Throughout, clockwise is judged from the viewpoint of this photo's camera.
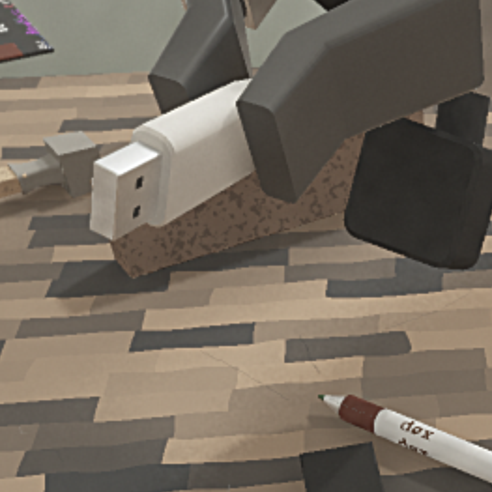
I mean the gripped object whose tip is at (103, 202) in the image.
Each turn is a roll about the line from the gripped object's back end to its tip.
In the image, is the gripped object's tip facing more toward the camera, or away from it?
Toward
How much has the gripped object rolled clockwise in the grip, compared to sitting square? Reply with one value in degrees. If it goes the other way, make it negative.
+11
